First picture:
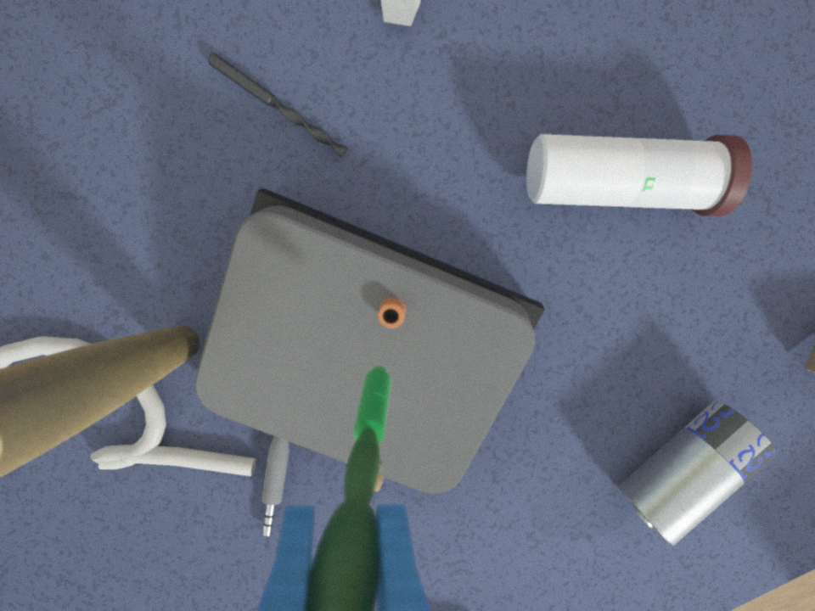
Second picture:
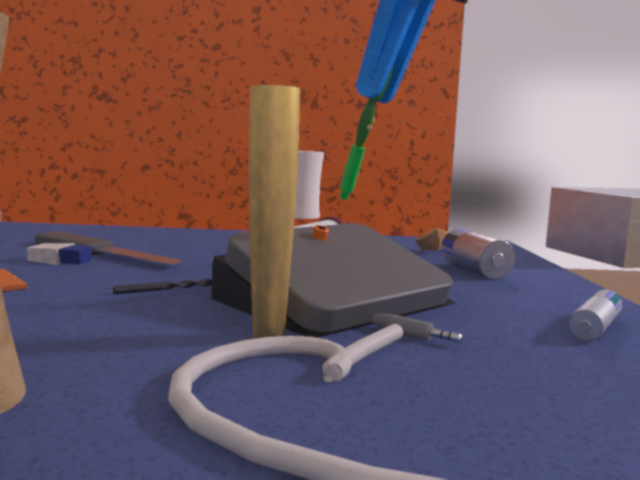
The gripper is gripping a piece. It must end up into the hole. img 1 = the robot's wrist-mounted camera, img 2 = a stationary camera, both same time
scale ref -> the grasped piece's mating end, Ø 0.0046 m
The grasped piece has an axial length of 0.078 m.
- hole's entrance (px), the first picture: (390, 316)
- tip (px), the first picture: (379, 372)
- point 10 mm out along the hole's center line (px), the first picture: (387, 329)
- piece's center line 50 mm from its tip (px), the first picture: (356, 504)
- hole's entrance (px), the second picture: (321, 227)
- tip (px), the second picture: (343, 198)
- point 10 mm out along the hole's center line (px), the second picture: (326, 210)
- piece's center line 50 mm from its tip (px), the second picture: (370, 104)
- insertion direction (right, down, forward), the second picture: [-0.23, 0.90, 0.36]
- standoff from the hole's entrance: 20.3 mm
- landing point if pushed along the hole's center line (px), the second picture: (334, 233)
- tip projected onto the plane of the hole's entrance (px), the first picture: (387, 340)
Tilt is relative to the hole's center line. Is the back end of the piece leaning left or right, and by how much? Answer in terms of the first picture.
Right, 3°
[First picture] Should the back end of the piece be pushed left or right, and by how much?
Left, 3°
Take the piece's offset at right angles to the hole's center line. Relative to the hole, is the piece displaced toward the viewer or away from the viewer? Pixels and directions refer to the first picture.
Away from the viewer
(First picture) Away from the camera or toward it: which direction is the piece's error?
Away from the camera.
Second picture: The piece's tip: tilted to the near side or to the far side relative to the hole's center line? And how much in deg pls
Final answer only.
near side, 2°
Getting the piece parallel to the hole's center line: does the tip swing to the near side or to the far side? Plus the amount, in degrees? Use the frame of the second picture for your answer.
far side, 2°
